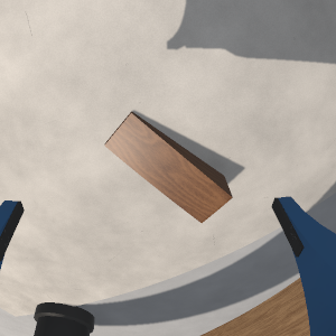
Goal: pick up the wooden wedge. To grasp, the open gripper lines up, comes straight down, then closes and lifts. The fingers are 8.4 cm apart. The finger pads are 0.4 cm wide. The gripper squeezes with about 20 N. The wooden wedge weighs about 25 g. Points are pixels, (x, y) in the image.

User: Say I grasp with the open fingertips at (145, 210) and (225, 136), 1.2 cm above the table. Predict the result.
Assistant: It's held firmly, and lifts cleanly.
